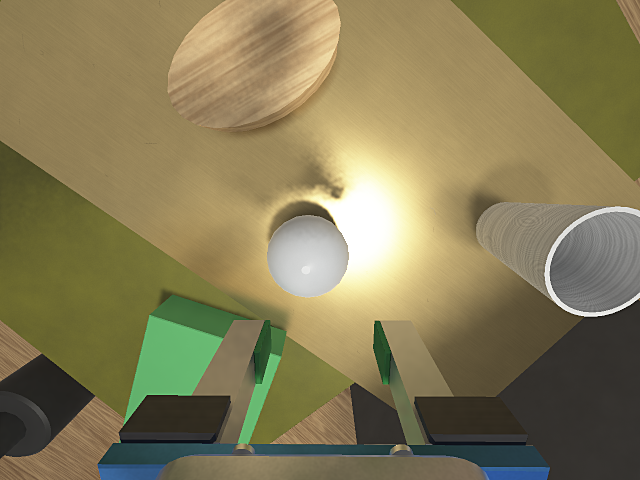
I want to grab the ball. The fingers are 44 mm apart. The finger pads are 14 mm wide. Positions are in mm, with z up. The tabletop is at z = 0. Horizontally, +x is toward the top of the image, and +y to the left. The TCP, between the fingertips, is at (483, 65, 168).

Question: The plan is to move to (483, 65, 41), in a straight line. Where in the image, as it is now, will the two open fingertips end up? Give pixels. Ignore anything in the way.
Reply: (296, 250) and (348, 250)

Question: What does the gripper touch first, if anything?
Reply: The ball

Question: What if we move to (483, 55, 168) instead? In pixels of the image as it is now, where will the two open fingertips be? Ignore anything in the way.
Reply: (294, 334) and (397, 334)

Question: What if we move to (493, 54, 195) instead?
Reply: (289, 352) and (422, 353)

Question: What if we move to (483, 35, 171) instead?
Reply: (342, 337) and (447, 338)

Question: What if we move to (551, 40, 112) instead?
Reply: (329, 169) and (408, 169)
